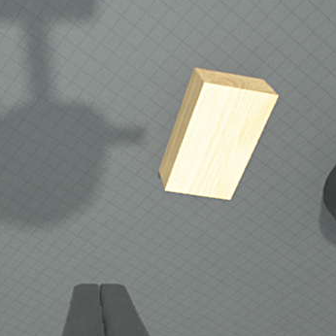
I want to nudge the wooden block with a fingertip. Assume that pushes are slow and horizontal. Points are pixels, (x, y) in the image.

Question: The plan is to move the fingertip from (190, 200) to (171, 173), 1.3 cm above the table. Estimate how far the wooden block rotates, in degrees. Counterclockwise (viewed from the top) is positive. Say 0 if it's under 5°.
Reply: -15
